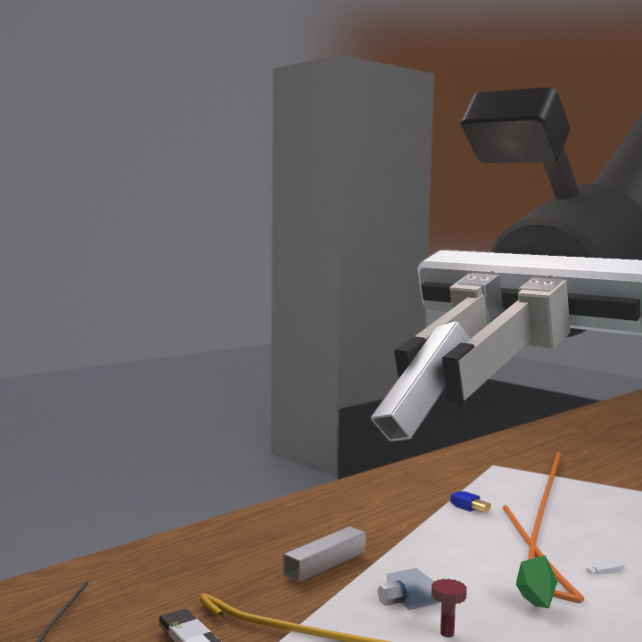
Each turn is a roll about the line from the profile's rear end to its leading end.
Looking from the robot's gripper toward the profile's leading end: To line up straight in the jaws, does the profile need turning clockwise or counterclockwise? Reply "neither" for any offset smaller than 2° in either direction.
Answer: Counterclockwise

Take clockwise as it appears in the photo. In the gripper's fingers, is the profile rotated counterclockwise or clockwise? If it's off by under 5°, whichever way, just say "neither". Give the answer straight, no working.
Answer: Counterclockwise

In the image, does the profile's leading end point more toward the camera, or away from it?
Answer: Toward

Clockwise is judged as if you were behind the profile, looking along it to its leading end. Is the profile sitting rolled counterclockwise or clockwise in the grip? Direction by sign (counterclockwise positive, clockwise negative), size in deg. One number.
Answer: -23

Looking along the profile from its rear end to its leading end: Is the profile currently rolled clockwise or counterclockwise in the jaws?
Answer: Clockwise
